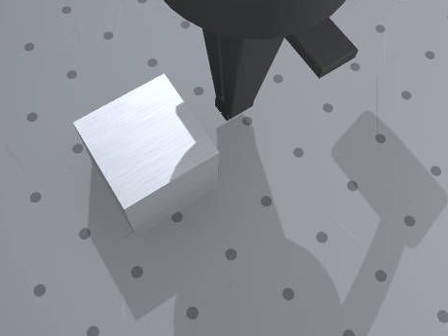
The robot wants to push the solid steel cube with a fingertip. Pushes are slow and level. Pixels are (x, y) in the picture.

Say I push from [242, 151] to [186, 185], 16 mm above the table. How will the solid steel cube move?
It slides, and turns clockwise by about 25° (seen from above).
